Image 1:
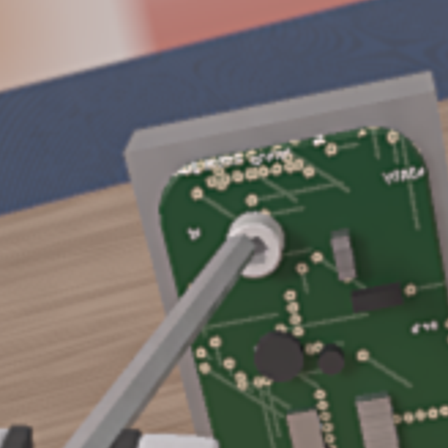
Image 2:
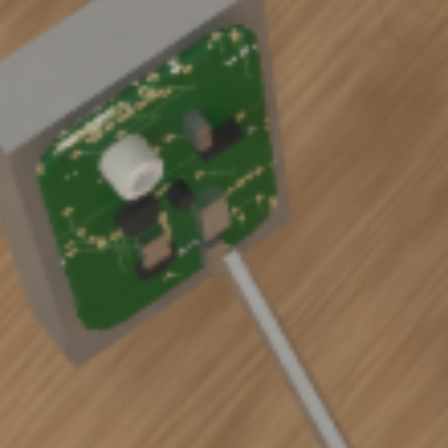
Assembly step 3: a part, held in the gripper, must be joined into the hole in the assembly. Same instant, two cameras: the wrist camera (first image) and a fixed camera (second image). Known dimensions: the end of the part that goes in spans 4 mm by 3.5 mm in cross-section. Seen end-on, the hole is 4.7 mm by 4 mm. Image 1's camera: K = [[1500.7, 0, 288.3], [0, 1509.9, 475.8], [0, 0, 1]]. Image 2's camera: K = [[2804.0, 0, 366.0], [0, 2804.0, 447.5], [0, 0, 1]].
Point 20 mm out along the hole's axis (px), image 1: [245, 299]
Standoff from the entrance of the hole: 21.2 mm
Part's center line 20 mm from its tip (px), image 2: [292, 368]
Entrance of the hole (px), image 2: [143, 181]
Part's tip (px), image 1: [241, 247]
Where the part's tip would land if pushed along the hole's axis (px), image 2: [144, 154]
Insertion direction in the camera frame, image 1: [0.03, -0.45, 0.89]
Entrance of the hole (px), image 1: [253, 251]

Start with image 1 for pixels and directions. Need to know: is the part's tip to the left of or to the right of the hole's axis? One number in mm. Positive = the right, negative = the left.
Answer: -1.7

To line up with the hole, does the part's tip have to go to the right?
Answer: Yes

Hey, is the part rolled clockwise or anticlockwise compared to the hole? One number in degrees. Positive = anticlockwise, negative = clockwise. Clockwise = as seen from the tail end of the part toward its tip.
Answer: 3.3

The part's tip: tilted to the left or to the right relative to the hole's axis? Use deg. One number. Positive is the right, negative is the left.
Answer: 9.8

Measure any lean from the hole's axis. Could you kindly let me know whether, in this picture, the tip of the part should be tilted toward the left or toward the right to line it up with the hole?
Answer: The tip should be tilted toward the left.
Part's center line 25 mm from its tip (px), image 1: [189, 316]
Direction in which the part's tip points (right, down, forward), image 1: [0.21, -0.44, 0.87]

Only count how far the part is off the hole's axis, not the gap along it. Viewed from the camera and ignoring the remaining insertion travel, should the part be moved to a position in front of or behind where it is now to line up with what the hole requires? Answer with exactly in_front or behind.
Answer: behind
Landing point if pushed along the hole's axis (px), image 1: [250, 200]

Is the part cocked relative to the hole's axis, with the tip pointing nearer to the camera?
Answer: Yes

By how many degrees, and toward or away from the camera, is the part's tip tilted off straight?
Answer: 2.3 degrees, toward the camera.
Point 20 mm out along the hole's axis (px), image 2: [222, 277]
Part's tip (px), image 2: [230, 257]

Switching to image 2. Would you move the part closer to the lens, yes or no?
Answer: No

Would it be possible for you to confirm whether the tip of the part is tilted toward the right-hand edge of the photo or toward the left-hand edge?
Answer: It is tilted toward the right-hand edge.

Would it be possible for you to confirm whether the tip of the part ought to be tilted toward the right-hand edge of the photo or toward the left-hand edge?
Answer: It ought to be tilted toward the left-hand edge.
